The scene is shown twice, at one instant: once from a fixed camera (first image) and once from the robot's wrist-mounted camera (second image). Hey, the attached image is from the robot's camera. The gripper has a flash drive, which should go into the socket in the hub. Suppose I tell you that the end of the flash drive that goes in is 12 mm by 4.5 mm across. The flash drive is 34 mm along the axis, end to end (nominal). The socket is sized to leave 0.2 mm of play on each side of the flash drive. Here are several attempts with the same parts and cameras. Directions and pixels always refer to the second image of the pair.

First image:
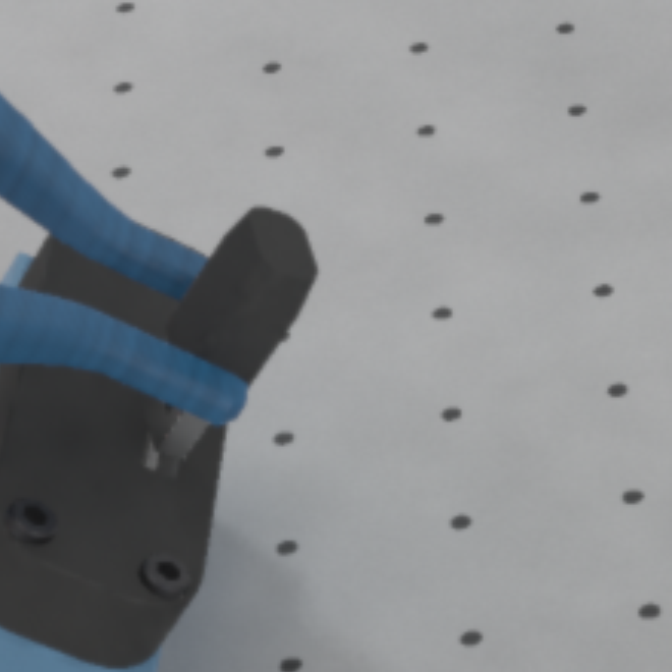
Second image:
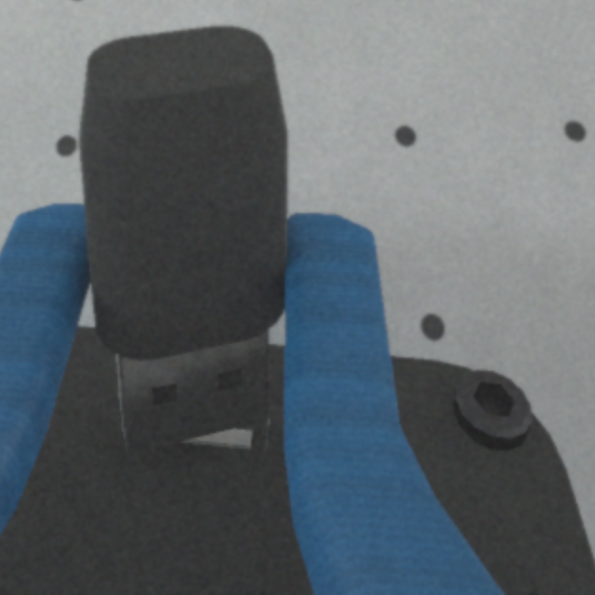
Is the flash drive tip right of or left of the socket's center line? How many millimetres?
Left, 0.3 mm
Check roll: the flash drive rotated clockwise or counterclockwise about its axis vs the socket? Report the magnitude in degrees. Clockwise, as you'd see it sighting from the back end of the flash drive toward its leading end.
Counterclockwise, 18°
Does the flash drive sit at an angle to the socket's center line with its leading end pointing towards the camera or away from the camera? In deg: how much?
Towards, 2°
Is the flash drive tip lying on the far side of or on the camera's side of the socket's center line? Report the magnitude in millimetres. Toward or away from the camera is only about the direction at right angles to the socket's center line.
Camera's side, 1.6 mm
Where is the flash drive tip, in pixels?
[193, 414]

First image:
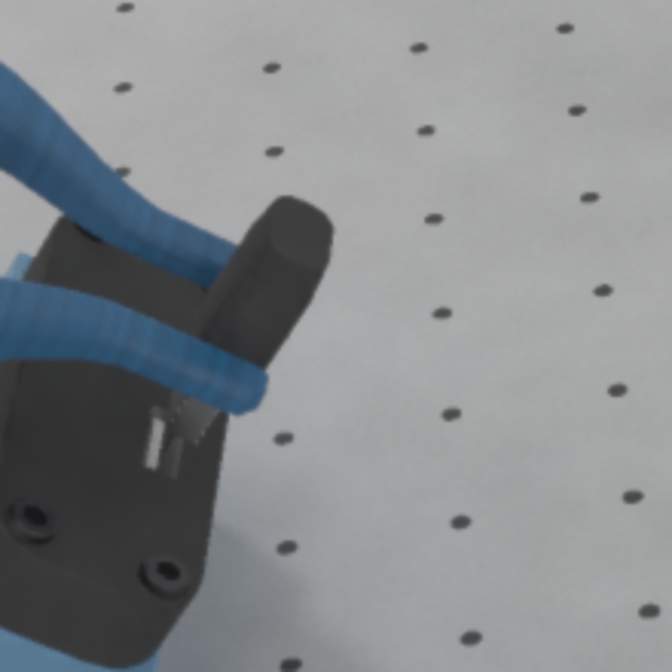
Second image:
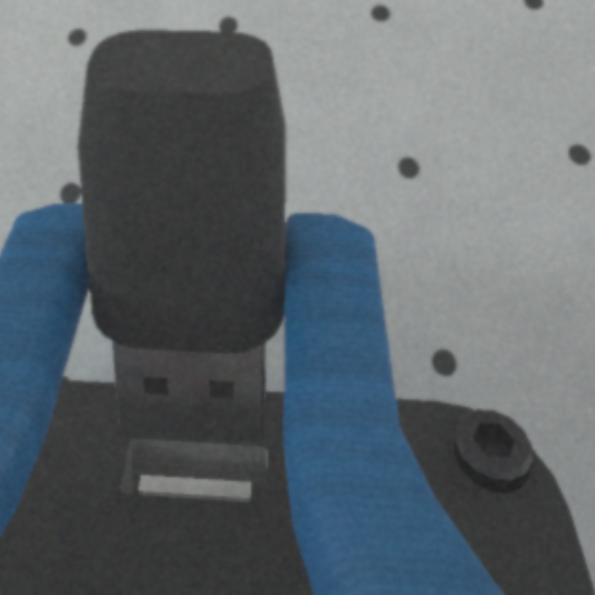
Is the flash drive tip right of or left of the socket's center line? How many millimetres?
0.0 mm
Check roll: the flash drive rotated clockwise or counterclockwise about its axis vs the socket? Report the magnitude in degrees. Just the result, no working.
0°
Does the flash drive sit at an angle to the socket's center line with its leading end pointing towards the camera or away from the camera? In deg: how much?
0°
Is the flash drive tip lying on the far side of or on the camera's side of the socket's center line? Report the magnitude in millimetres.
0.0 mm
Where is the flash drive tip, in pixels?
[193, 414]

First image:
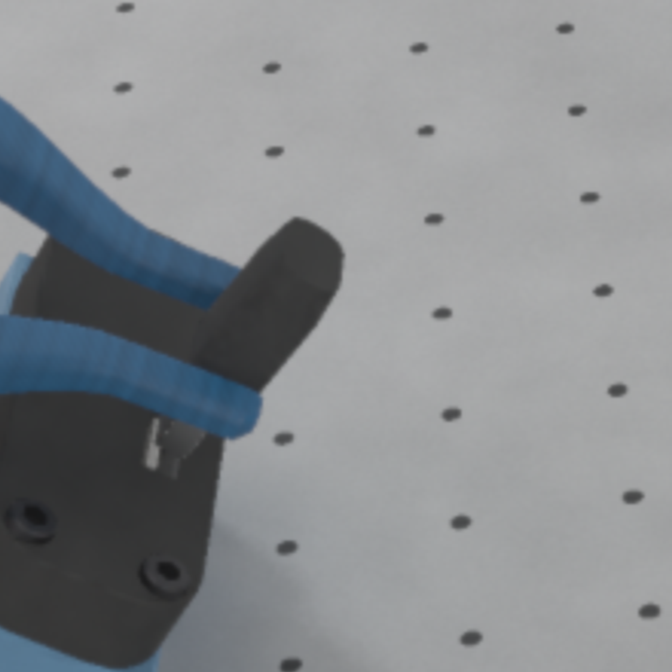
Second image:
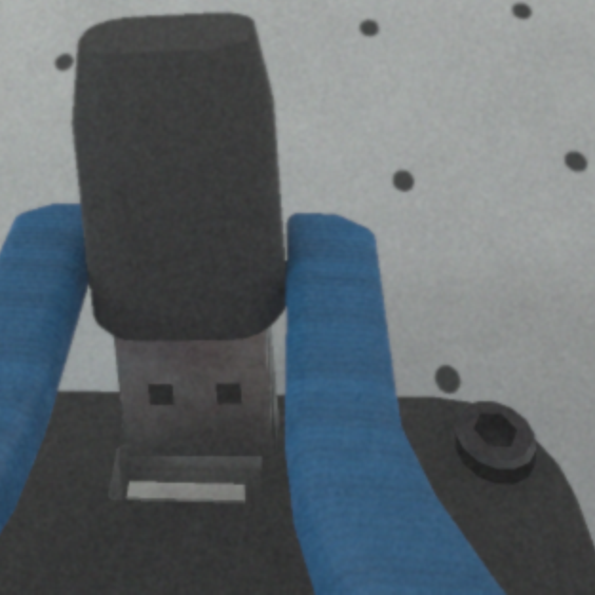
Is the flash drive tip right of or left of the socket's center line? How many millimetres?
Right, 1.6 mm
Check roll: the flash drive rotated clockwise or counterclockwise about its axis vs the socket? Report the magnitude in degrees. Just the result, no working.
Clockwise, 1°
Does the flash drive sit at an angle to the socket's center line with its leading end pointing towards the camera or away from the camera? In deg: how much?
Towards, 6°
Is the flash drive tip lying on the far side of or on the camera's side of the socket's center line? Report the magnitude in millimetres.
Camera's side, 0.8 mm
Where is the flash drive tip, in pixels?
[203, 435]

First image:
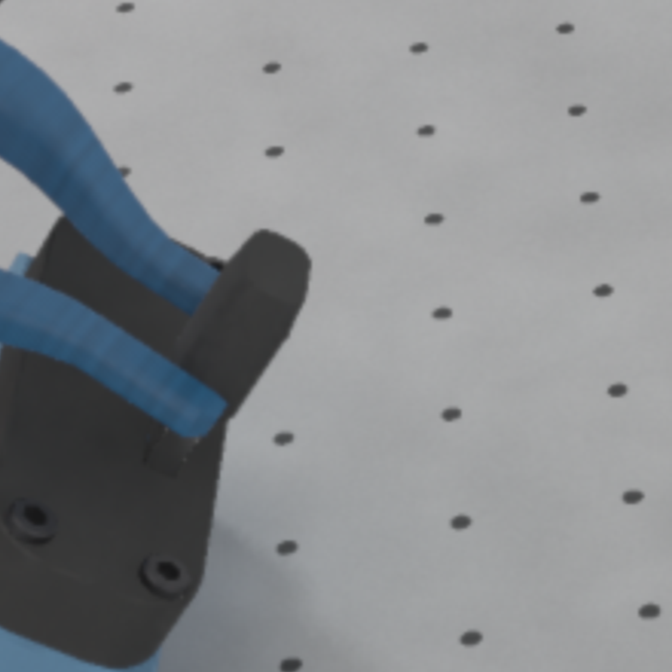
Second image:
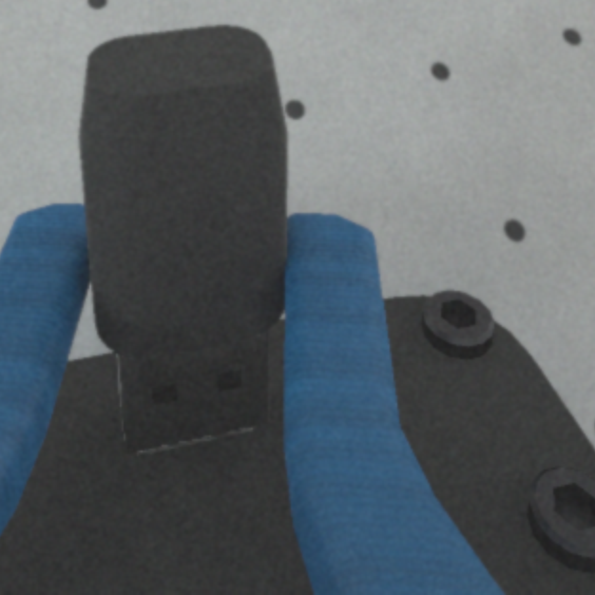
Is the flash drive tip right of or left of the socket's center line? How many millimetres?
Right, 0.2 mm
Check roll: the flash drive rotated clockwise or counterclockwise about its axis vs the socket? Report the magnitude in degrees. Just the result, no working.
0°
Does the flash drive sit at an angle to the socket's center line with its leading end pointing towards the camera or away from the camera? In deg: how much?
0°
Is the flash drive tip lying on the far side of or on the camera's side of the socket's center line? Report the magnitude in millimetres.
Camera's side, 0.1 mm
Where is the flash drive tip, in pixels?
[194, 415]

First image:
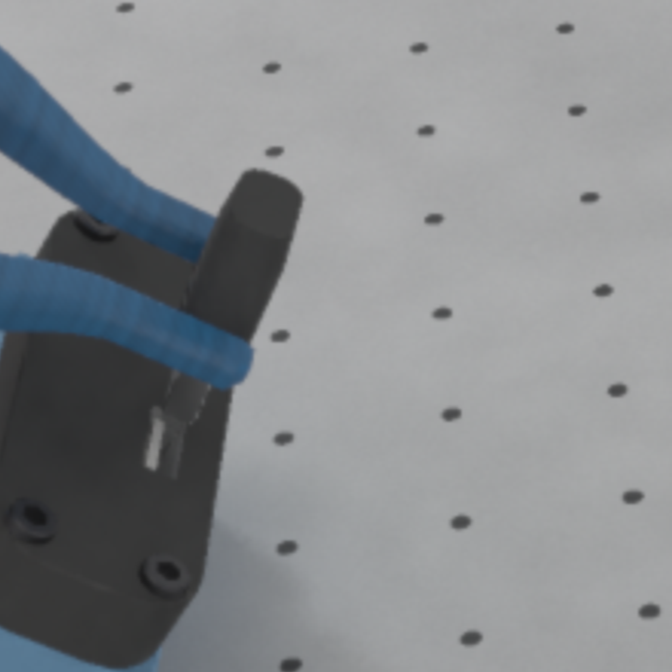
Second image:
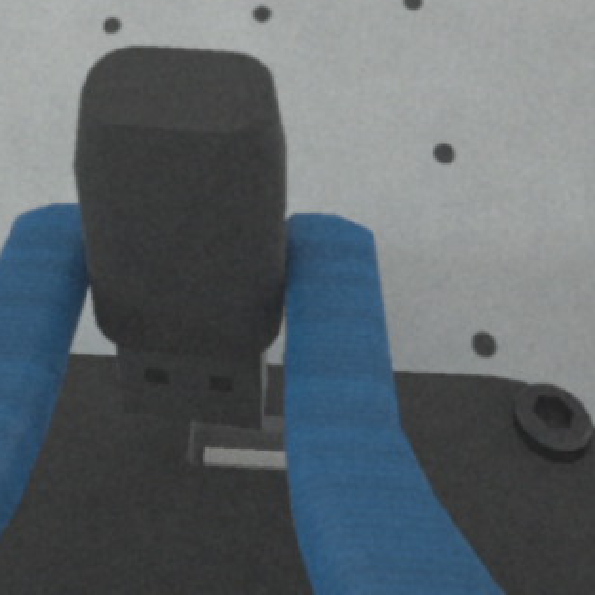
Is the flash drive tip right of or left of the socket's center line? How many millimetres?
Left, 5.5 mm
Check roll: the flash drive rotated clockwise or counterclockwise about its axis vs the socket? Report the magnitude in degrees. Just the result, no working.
Clockwise, 4°
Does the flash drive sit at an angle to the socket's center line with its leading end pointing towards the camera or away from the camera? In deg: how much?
Away, 7°
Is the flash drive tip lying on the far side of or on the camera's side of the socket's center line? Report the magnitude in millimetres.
Far side, 0.6 mm
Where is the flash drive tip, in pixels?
[196, 396]

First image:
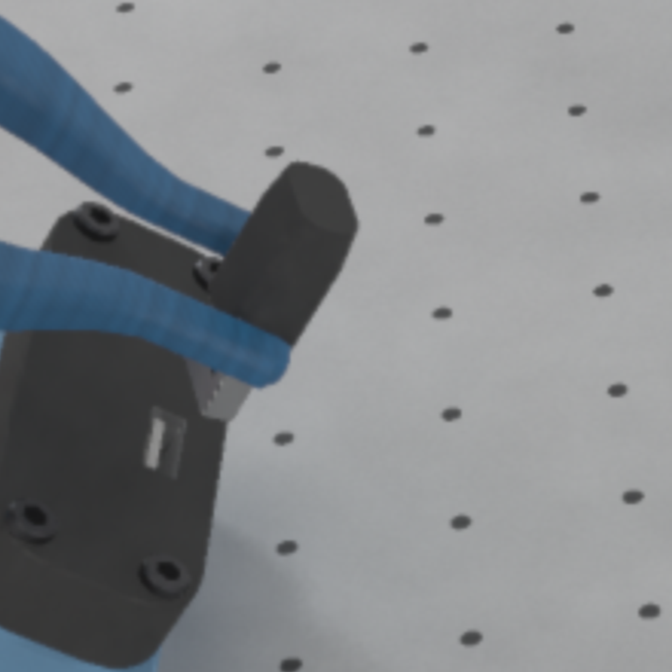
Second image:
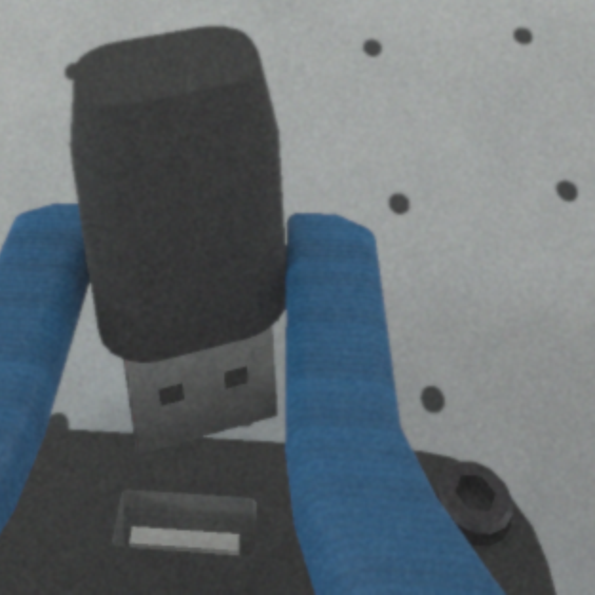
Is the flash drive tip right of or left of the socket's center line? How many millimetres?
Right, 1.9 mm
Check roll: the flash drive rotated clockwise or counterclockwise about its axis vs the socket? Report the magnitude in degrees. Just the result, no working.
Counterclockwise, 18°
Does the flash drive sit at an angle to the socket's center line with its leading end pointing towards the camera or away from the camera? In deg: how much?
0°
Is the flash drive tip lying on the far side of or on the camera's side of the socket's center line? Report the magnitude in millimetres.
Far side, 0.1 mm
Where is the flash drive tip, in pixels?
[203, 412]
